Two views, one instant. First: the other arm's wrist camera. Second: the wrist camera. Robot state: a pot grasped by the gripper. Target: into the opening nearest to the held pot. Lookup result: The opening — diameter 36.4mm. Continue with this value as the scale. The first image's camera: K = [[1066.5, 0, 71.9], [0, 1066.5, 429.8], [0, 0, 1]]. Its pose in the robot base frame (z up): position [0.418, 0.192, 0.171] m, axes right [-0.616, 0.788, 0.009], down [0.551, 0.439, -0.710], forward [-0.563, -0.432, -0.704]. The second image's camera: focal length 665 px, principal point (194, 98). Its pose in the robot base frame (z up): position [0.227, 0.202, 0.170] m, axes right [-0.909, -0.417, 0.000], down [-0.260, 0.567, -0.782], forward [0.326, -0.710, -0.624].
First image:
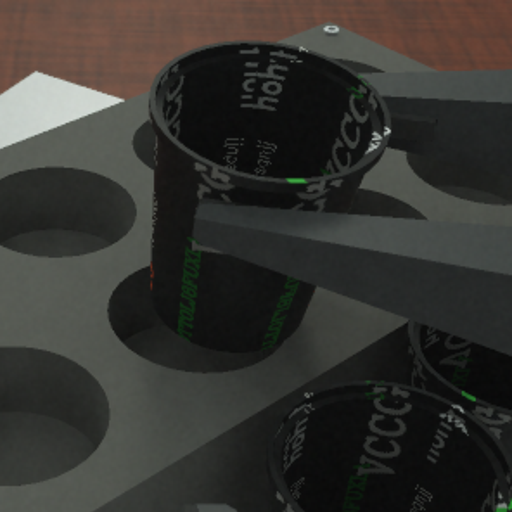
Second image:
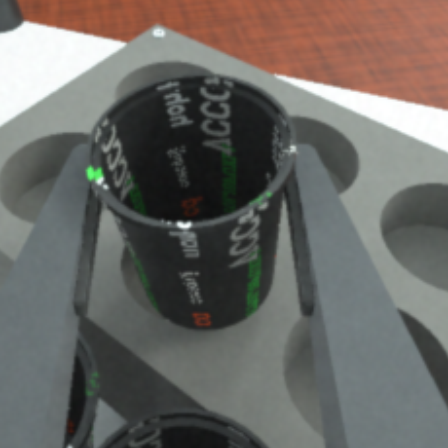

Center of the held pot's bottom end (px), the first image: (227, 296)
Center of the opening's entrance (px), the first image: (198, 312)
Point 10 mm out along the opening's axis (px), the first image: (203, 272)
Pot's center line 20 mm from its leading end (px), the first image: (244, 217)
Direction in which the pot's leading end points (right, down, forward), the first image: [-0.05, 0.63, 0.77]
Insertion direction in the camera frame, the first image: [-0.01, 0.71, 0.70]
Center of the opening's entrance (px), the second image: (195, 259)
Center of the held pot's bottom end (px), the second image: (208, 269)
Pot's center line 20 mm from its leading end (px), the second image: (200, 217)
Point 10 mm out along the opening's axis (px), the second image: (195, 232)
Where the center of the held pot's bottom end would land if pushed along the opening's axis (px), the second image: (207, 277)
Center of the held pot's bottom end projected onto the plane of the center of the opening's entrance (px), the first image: (225, 307)
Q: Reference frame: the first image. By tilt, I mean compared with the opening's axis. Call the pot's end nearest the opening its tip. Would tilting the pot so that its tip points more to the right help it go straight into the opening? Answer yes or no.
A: yes
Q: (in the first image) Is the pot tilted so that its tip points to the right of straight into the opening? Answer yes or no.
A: no
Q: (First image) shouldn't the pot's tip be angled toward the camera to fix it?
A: yes
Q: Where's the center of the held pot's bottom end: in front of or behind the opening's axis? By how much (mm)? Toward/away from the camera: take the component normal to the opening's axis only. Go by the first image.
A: Behind, 2.7 mm
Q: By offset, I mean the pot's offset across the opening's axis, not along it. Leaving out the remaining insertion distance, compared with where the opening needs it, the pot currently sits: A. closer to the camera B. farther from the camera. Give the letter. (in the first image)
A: B
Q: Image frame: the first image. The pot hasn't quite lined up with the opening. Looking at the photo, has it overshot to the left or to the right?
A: It has overshot to the right.
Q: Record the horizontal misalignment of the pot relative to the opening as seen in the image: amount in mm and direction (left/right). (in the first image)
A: 5.3 mm right
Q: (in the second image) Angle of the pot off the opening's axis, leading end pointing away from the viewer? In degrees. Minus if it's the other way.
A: 4
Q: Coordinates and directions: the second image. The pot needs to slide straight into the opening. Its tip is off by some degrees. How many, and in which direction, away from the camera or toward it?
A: 4 degrees, away from the camera.
